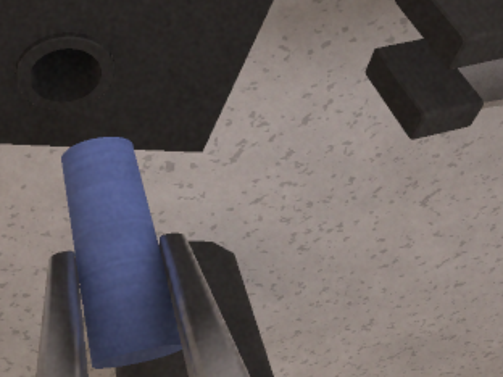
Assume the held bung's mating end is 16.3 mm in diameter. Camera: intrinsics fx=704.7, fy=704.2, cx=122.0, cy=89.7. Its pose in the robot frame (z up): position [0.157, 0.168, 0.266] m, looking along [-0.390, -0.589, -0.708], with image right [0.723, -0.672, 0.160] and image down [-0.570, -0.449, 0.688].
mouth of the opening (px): (65, 76)
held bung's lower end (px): (97, 153)
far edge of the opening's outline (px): (70, 101)
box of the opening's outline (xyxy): [29, 48, 101, 101]
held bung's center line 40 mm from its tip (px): (137, 351)
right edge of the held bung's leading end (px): (132, 146)
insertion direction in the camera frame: [-0.16, -0.69, 0.71]
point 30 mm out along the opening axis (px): (80, 173)
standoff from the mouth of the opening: 27 mm
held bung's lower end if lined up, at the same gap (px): (79, 163)
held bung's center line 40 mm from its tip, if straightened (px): (129, 331)
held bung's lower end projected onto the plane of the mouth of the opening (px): (81, 65)
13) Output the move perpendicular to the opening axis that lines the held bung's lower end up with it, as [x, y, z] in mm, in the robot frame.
[-4.7, 0.6, 0.0]
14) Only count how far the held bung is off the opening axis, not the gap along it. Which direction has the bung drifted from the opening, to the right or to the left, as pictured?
It has drifted to the right.
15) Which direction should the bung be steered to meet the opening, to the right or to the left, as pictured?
It should be steered to the left.
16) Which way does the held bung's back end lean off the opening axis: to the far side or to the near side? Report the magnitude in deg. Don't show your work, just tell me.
far side, 17.6 deg
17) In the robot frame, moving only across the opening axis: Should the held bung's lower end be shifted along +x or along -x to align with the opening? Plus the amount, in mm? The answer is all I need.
-x, 5 mm
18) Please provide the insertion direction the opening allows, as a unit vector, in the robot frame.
[0.00, 0.00, -1.00]
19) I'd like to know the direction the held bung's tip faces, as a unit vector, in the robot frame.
[0.17, 0.25, -0.95]
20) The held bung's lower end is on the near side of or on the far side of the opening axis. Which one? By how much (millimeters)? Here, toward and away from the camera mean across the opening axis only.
near side, 2 mm
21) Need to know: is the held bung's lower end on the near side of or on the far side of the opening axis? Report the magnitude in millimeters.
near side, 2 mm
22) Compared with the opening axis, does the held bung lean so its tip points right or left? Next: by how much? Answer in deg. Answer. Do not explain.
left, 1.5 deg
